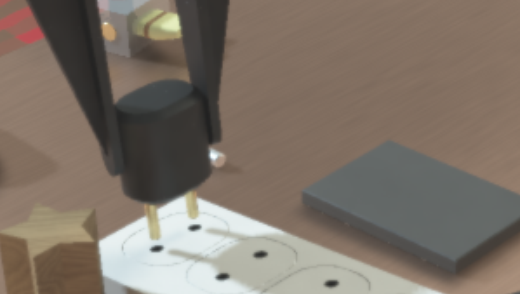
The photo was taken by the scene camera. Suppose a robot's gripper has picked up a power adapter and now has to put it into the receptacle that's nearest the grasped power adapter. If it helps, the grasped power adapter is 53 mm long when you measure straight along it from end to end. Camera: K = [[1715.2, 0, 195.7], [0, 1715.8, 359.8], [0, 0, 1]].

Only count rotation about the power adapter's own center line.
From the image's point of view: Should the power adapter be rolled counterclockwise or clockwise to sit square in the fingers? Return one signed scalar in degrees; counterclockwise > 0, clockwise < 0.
-19

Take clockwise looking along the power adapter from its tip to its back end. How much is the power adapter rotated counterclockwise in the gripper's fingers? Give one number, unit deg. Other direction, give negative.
-19

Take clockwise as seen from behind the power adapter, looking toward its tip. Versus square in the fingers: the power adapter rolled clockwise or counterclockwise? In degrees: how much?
counterclockwise, 19 degrees
